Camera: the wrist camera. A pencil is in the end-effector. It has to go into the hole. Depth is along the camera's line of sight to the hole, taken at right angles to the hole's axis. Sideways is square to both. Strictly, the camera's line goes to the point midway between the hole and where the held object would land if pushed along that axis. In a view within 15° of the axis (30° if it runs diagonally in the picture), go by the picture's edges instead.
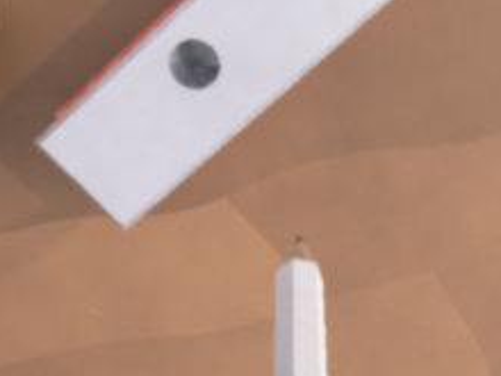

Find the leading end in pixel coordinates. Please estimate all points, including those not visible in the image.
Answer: [298, 237]
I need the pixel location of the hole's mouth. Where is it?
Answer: [194, 64]
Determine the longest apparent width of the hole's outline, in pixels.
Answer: 53 px
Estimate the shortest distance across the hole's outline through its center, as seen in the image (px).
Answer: 49 px
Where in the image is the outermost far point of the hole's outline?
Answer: [183, 86]
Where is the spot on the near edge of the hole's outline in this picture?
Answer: [206, 42]
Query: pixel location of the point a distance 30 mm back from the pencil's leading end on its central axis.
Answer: [300, 335]
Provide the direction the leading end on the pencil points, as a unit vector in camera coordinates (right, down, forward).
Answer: [-0.11, -0.54, 0.83]
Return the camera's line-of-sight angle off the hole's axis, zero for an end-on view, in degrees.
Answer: 18°
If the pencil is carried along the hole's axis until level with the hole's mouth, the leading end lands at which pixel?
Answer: [317, 176]
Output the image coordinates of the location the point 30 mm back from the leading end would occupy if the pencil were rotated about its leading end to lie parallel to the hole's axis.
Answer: [278, 302]
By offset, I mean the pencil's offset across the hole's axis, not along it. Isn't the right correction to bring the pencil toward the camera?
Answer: Yes
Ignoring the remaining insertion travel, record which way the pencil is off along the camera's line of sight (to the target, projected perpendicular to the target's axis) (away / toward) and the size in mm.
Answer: Away, 10 mm
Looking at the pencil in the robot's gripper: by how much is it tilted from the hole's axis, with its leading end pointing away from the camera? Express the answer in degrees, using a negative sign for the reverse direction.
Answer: -9
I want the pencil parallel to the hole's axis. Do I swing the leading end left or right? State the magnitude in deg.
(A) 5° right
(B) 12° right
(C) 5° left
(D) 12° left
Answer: B
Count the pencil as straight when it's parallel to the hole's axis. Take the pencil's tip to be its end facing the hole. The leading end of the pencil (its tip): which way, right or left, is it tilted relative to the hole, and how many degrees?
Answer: Left, 12°
